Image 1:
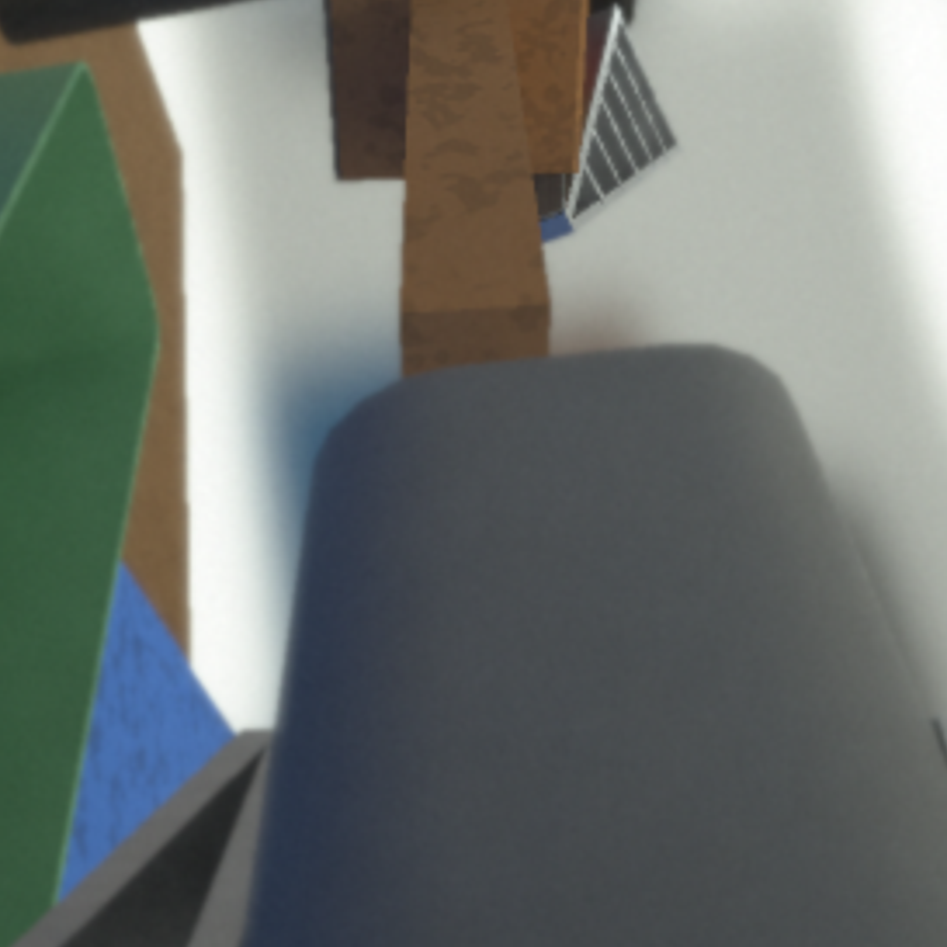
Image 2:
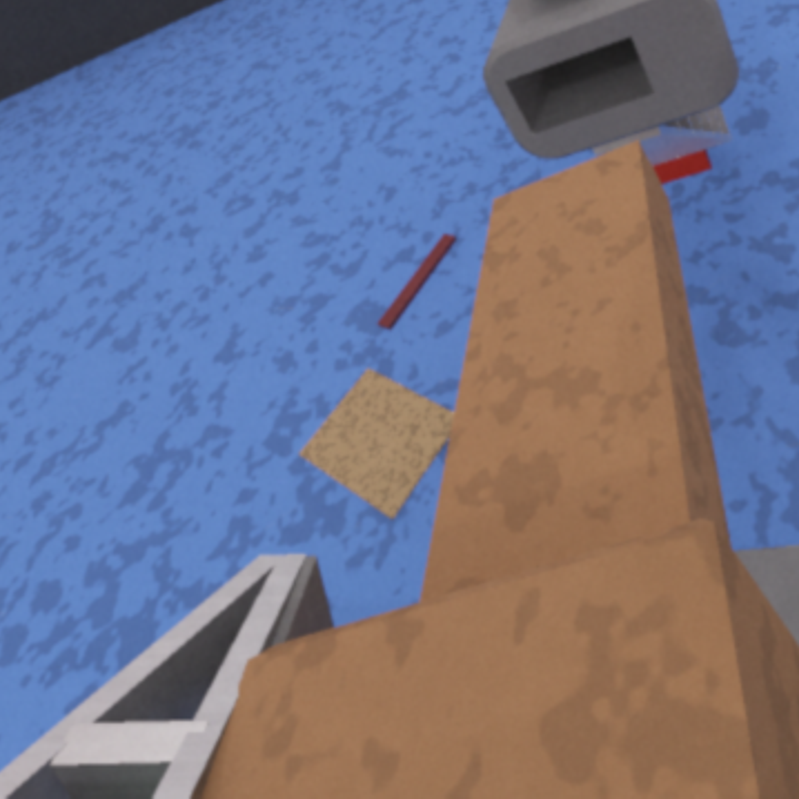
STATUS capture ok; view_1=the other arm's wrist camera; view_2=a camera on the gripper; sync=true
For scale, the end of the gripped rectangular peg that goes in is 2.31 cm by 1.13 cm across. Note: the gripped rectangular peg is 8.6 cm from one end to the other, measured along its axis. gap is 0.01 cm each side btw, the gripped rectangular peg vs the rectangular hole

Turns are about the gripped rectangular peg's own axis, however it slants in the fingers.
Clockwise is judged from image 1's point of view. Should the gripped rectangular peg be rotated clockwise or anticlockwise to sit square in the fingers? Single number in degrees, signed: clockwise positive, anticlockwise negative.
-26
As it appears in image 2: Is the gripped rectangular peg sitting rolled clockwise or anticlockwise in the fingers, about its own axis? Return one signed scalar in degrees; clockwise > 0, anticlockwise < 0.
-26
